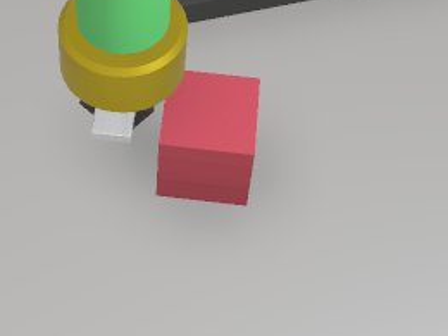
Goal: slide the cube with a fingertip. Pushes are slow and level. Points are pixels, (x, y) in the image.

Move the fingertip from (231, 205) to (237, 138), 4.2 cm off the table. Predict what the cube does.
It slides, and turns counterclockwise by about 20° (seen from above).
